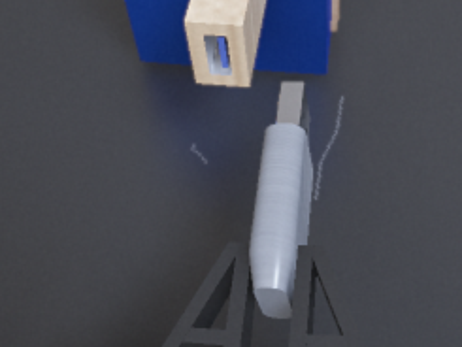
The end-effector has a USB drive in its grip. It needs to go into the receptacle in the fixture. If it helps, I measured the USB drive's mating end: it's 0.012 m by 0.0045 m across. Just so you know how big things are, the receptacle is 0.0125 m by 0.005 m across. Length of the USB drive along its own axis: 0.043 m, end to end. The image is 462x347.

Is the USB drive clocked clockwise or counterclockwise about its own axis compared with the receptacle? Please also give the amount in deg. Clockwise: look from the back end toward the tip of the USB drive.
4.7 deg counterclockwise

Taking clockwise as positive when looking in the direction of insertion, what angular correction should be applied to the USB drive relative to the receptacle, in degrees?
4.7°

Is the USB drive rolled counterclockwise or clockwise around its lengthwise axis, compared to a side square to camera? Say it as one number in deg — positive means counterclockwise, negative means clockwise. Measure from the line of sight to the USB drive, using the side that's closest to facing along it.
10.6

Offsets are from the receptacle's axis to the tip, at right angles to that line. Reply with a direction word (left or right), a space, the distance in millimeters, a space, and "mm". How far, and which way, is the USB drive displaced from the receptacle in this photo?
right 17.2 mm
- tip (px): [296, 100]
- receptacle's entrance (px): [218, 55]
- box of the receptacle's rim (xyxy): [202, 34, 232, 75]
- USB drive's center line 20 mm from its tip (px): [286, 187]
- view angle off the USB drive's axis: 52.6 deg
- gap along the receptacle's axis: 9.9 mm
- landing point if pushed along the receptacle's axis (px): [301, 62]
